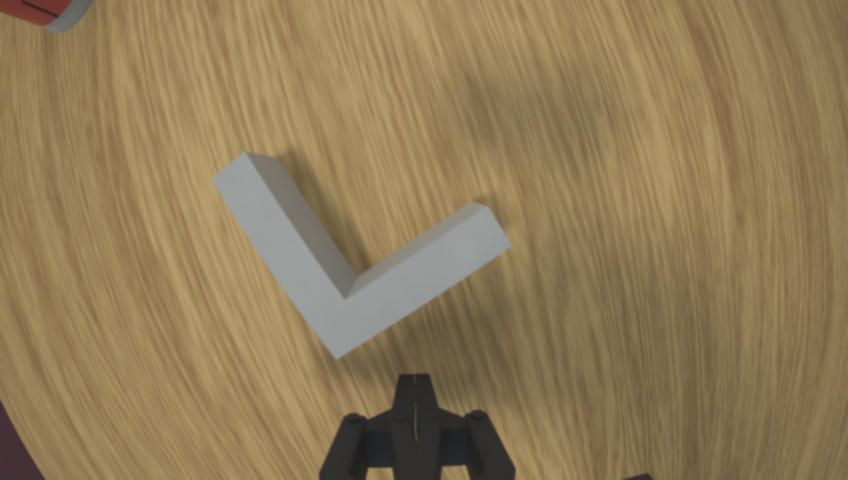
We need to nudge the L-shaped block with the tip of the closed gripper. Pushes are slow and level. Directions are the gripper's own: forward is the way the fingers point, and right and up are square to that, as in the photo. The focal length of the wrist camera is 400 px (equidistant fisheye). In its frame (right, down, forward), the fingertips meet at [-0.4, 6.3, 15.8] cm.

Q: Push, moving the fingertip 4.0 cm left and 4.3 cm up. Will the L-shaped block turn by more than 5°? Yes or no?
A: Yes

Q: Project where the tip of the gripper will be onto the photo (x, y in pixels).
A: [310, 293]

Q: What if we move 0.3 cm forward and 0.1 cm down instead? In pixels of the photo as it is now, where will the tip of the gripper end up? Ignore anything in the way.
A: [414, 388]
